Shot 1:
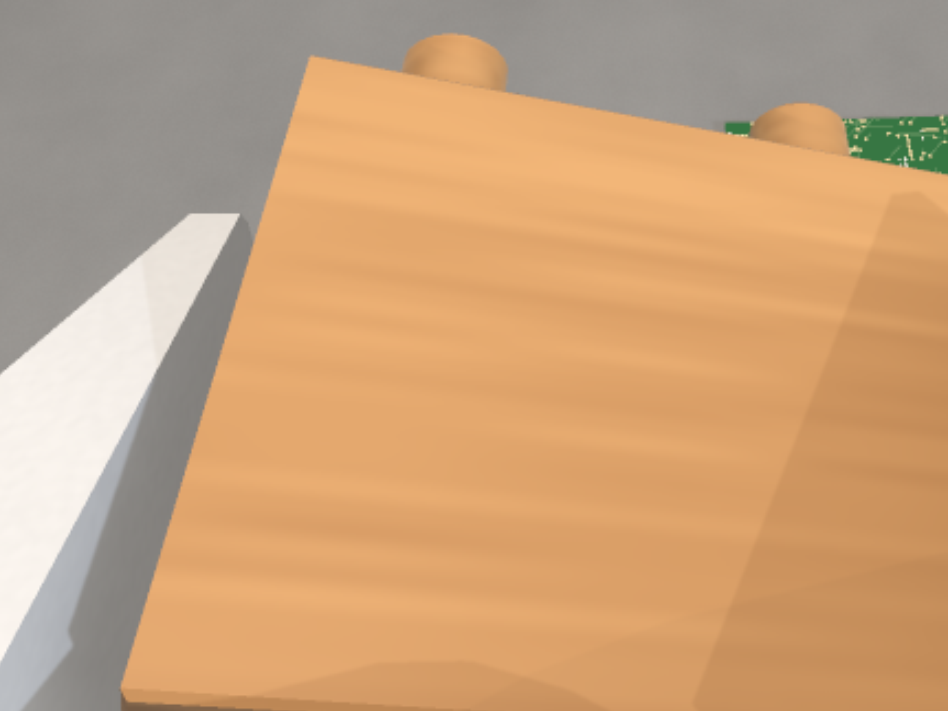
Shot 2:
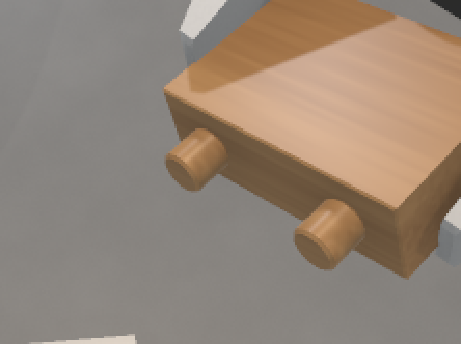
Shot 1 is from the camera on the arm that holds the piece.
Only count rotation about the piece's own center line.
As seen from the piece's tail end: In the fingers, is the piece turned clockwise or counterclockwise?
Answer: clockwise
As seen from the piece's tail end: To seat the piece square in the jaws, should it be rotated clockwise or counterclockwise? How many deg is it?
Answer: counterclockwise, 16 degrees
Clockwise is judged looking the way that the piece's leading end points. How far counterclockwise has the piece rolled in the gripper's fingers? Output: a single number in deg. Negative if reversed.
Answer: -16
